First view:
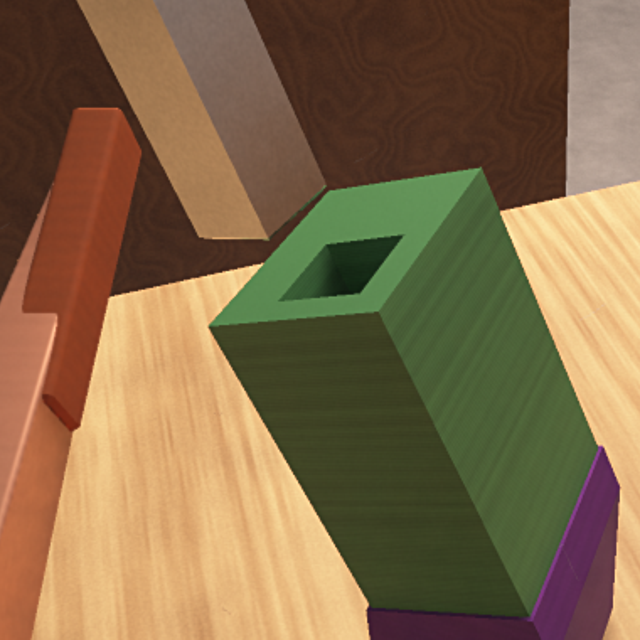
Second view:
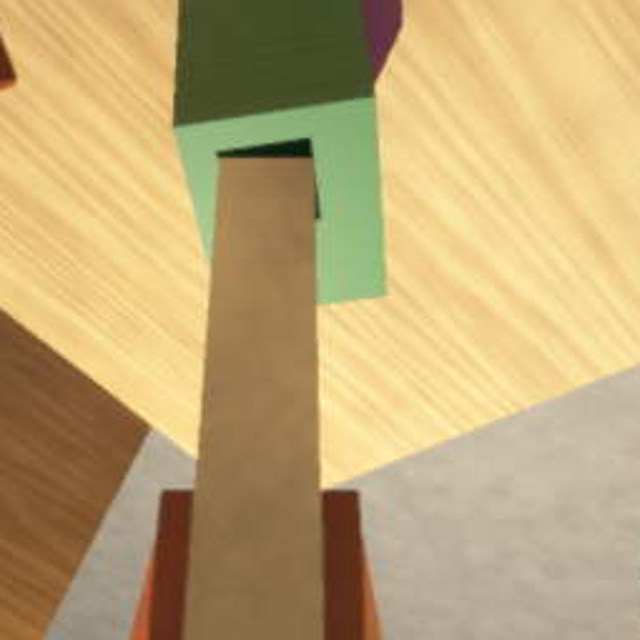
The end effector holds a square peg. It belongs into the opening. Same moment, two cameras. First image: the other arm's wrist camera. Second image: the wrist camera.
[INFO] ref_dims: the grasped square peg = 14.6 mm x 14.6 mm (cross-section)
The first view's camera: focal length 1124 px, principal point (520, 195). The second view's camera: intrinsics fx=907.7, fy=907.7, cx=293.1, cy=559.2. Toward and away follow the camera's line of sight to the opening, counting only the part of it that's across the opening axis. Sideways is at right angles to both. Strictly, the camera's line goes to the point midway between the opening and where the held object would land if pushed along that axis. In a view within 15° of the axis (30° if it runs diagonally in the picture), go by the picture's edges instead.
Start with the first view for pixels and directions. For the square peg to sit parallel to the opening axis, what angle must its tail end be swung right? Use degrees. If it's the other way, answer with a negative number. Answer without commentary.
-2

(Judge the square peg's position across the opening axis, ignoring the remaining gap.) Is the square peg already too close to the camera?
Yes

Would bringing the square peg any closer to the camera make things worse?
Yes

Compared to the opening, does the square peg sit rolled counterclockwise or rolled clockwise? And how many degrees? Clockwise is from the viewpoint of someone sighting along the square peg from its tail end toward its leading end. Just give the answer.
8 degrees clockwise

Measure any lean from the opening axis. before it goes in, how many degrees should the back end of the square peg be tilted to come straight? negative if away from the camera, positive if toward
-2°

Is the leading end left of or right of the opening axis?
Left

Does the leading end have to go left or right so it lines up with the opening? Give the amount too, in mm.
7 mm right
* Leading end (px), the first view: (265, 215)
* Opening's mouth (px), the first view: (342, 267)
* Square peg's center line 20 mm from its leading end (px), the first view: (210, 100)
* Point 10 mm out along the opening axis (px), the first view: (316, 217)
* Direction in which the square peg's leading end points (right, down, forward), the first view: [0.30, 0.84, 0.45]
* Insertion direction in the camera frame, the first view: [0.34, 0.84, 0.42]
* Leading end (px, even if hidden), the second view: (267, 197)
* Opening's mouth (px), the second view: (270, 186)
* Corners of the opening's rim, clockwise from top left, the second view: (215, 151), (311, 136), (321, 219), (233, 232)
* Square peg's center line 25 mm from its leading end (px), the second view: (265, 303)
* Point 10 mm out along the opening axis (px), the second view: (272, 221)
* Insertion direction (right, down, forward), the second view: [-0.05, -0.83, 0.55]
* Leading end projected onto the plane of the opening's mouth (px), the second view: (264, 136)
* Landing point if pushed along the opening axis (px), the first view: (311, 303)
